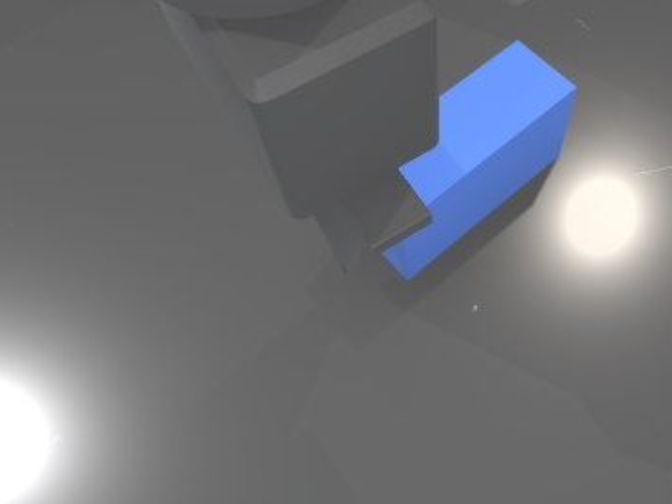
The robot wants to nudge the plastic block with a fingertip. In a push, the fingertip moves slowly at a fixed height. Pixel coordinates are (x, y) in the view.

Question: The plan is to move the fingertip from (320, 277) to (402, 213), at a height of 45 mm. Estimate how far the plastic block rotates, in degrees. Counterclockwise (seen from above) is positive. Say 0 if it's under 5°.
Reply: 0
